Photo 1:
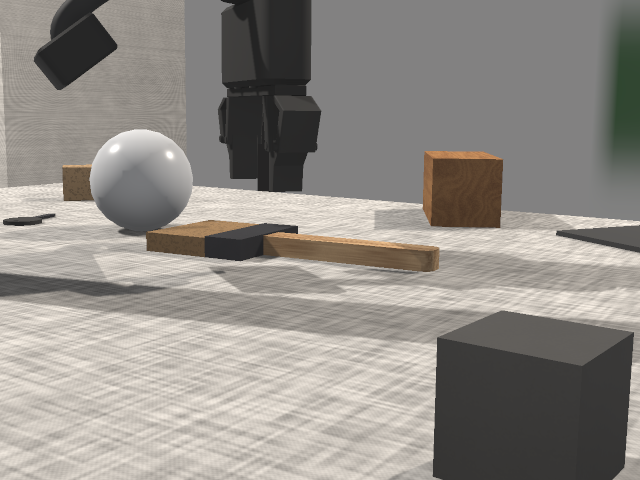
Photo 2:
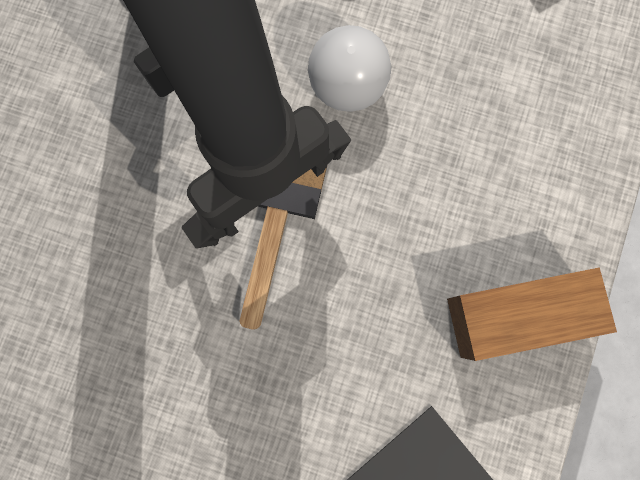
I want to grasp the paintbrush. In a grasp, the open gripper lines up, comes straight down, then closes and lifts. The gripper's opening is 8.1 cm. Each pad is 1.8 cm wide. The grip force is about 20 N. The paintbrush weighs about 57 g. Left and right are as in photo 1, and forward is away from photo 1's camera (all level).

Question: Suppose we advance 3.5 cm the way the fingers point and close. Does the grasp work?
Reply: No
